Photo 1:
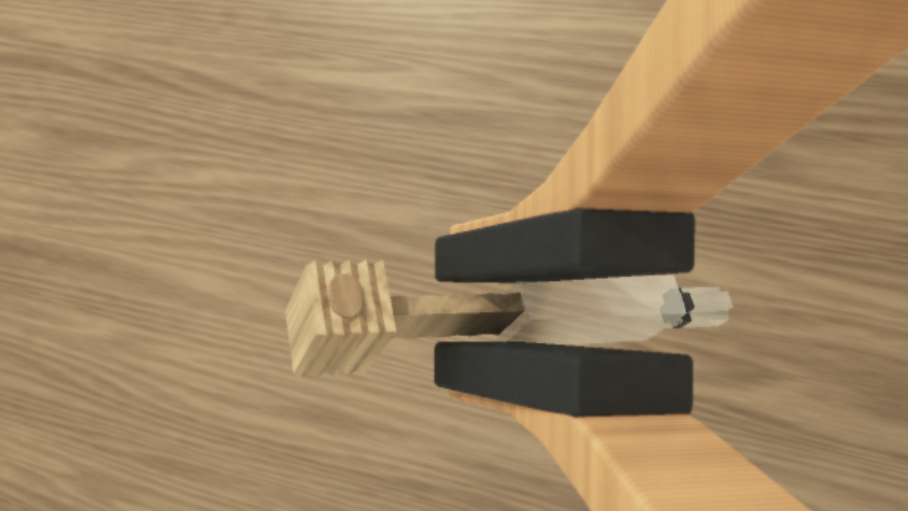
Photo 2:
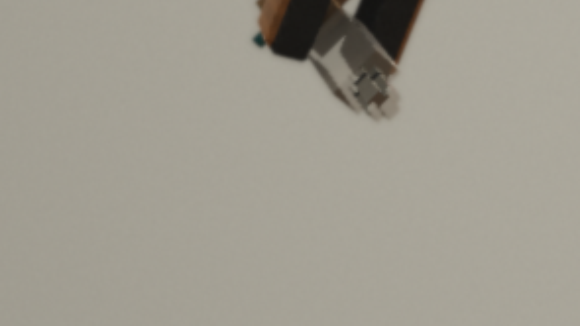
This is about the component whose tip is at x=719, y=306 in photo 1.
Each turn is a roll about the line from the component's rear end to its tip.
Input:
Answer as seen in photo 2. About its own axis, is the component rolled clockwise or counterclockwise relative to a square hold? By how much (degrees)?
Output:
clockwise, 25 deg
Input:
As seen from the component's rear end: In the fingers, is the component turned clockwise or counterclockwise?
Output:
counterclockwise
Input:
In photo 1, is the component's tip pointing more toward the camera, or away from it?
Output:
away
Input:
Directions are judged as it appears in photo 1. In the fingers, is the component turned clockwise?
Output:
no
